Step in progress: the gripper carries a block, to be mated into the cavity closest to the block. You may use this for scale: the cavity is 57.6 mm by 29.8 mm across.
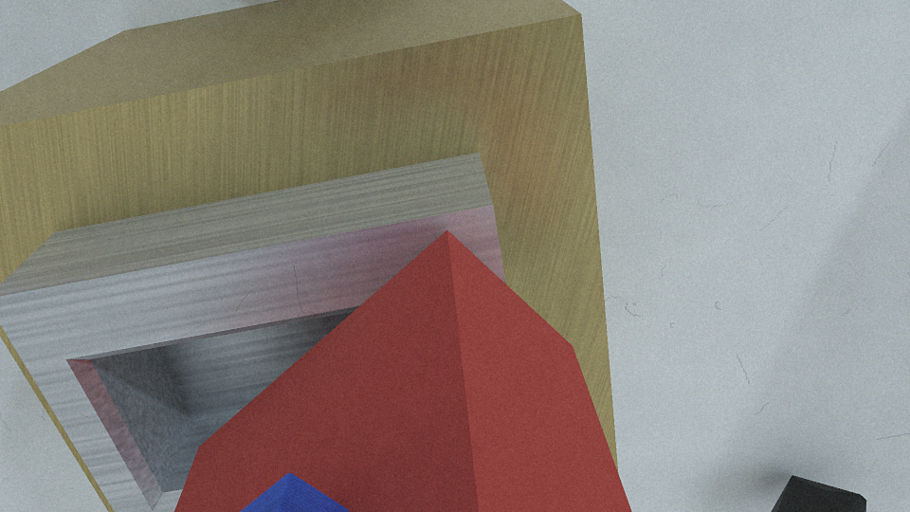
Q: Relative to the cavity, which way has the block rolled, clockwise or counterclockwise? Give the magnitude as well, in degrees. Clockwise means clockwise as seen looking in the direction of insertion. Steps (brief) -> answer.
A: Across its leading end, its midline runs from (313, 346) to (442, 443)
Matched to the cavity, that would run from (359, 325) to (400, 460)
So it's rolled about 33° counterclockwise
So: 33° counterclockwise
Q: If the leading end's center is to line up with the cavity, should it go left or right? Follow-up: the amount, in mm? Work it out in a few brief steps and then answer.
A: Leading end at (381, 397), cavity at (297, 408)
Gap along the axis ≈ 0.1 mm
Pushed straight in, it lands at (381, 396)
Its miss has a component of 81.8 px right
Scale that way ≈ 6.26 px/mm
Offset = 81.8 / 6.26 = 13.1 mm
So: 13.1 mm left
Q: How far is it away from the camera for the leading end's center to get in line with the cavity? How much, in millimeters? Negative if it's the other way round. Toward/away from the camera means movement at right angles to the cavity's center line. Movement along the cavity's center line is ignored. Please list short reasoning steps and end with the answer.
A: Leading end at (381, 397), cavity at (297, 408)
Gap along the axis ≈ 0.1 mm
Pushed straight in, it lands at (381, 396)
Its miss has a component of 20.3 px towards the camera
Scale that way ≈ 4.81 px/mm
Offset = 20.3 / 4.81 = 4.2 mm
So: 4.2
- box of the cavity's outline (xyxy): [84, 300, 486, 501]
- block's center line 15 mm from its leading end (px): (377, 467)
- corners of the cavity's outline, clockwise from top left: (84, 367), (456, 300), (486, 444), (159, 501)
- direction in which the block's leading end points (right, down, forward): [-0.06, -0.48, 0.88]
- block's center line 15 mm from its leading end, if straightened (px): (377, 467)
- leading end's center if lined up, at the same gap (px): (297, 409)
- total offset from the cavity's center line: 13.7 mm
